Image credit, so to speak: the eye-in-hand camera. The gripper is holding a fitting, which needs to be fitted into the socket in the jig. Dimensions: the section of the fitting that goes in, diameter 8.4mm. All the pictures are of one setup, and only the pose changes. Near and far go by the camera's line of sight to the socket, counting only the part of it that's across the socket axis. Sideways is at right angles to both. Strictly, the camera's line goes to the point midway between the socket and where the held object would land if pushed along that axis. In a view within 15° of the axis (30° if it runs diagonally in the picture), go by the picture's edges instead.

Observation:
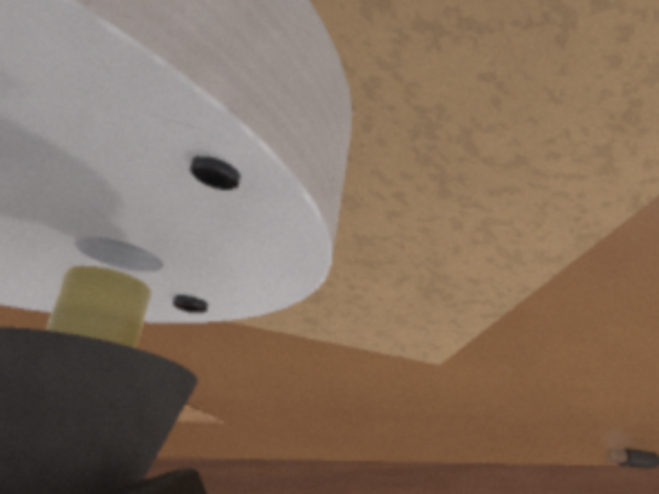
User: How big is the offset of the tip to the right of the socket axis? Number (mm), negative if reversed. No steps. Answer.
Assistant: -0.2
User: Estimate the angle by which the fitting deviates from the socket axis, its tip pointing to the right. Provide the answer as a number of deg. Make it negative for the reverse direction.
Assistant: 1
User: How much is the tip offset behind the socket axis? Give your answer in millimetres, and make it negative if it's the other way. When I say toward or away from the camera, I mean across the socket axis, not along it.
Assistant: -2.3

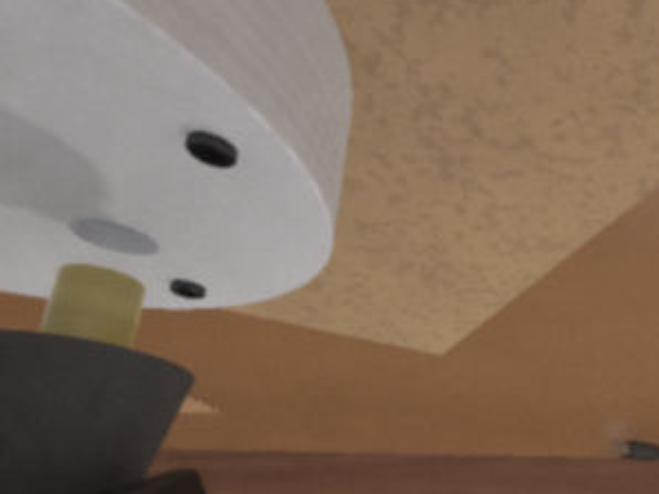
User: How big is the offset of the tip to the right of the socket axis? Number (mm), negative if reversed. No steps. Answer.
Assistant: 0.0
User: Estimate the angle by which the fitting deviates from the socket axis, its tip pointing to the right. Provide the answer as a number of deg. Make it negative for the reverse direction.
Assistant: 0
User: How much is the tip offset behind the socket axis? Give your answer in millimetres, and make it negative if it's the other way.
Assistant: 0.0

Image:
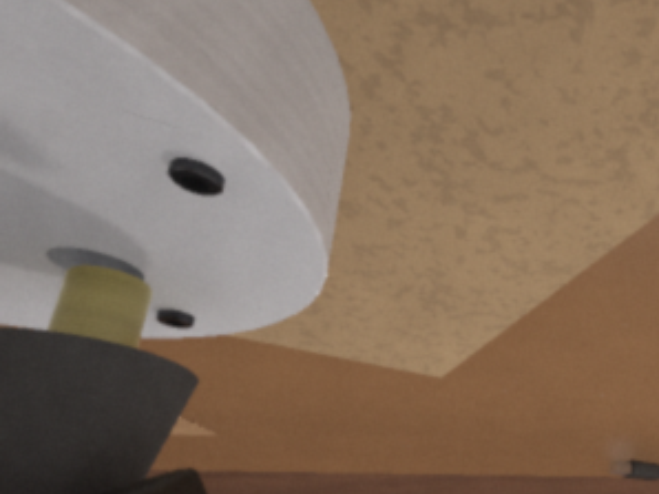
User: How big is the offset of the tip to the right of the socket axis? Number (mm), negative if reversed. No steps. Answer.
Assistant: 1.6
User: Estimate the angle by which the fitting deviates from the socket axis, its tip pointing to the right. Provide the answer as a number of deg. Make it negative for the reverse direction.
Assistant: 0
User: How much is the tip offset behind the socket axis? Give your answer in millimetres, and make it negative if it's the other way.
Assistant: 3.0

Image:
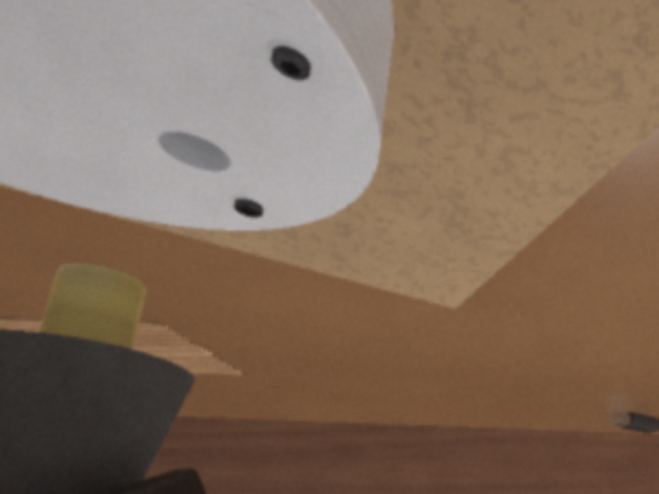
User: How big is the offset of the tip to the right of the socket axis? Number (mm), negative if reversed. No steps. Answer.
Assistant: -6.1
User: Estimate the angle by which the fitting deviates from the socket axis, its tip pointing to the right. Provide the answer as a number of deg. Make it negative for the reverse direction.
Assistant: 0
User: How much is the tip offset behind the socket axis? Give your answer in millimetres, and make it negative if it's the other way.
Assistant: -5.3

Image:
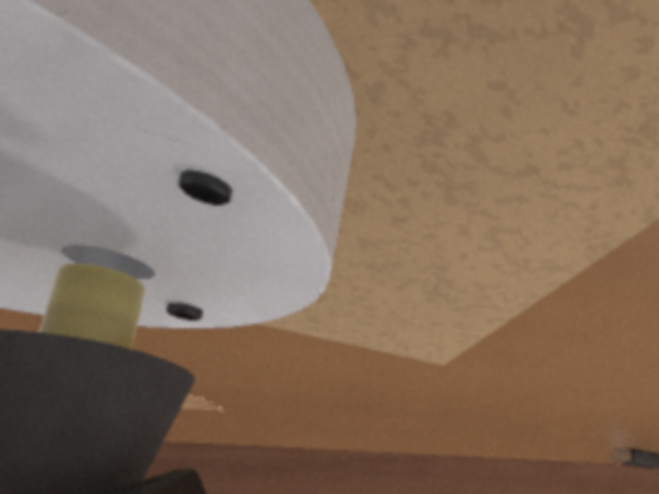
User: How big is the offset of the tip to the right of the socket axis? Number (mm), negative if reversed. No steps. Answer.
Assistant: -0.1
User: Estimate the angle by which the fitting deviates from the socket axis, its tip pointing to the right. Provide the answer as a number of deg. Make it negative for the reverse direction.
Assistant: -1
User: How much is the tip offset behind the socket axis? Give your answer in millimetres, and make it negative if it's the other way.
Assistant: 0.0

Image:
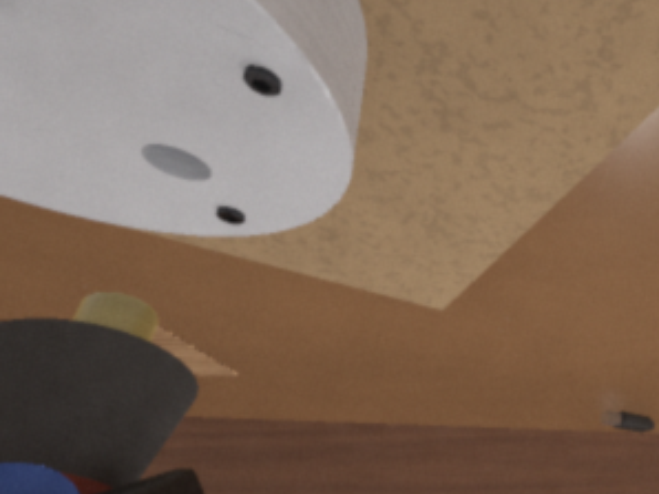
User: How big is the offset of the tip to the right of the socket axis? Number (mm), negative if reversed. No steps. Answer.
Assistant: -2.1
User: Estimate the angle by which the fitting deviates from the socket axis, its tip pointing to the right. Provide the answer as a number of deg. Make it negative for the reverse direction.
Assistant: 5
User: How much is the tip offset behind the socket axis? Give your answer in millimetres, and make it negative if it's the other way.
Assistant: -2.8

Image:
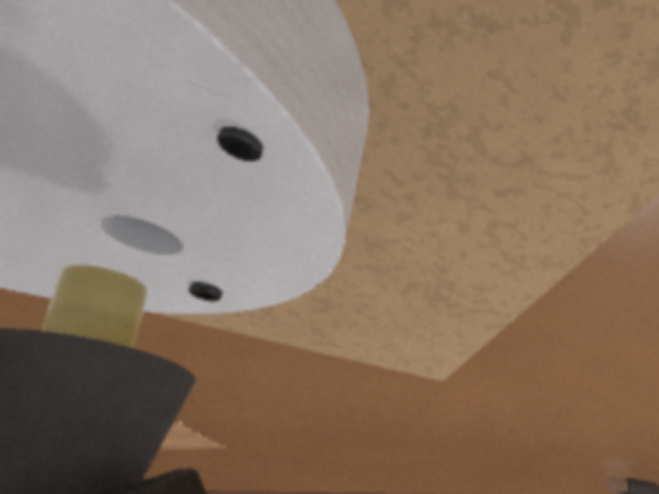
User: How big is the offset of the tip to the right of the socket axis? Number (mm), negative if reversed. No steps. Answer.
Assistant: -1.9
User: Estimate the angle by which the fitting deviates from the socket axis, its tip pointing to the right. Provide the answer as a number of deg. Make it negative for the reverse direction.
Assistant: -3
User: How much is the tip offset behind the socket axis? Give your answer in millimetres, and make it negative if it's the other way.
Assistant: -3.5

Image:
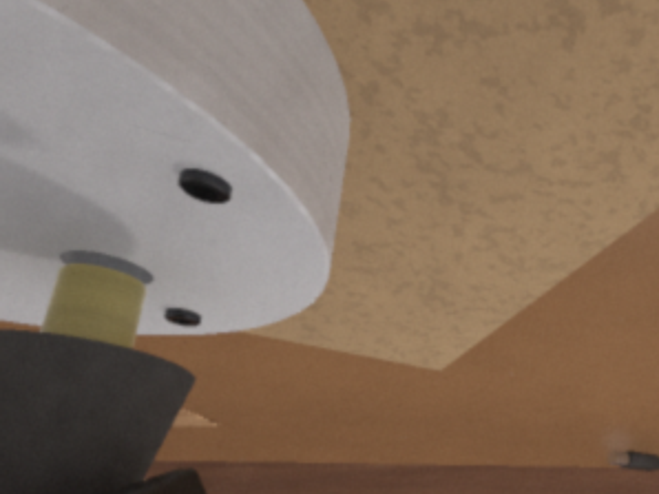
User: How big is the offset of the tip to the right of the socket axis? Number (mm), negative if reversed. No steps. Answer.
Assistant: -0.1
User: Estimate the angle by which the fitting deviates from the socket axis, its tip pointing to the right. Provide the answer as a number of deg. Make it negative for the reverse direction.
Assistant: 0
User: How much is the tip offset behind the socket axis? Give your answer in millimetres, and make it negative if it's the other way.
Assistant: -0.3
